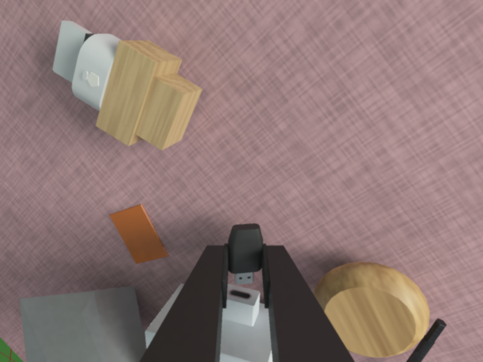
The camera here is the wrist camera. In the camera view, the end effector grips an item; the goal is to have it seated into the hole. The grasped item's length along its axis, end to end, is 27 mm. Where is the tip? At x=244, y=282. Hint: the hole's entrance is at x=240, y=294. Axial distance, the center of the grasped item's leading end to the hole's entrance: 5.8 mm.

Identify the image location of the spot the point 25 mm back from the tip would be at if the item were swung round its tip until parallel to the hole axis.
x=246, y=231

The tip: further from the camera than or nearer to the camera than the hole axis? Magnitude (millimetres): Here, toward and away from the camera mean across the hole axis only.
further, 1 mm

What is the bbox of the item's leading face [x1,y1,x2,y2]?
[234, 279, 253, 284]

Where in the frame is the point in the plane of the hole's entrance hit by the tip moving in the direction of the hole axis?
x=243, y=293

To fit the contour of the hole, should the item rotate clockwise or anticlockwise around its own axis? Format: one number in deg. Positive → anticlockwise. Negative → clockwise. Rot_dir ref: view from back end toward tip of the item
-28

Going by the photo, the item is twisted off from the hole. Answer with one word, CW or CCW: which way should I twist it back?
CW

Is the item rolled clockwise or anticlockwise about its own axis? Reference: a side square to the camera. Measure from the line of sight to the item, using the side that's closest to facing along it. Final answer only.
anticlockwise

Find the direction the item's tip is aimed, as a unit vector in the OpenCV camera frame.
[-0.03, 0.92, 0.38]

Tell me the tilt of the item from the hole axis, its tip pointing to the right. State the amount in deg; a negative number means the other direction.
0
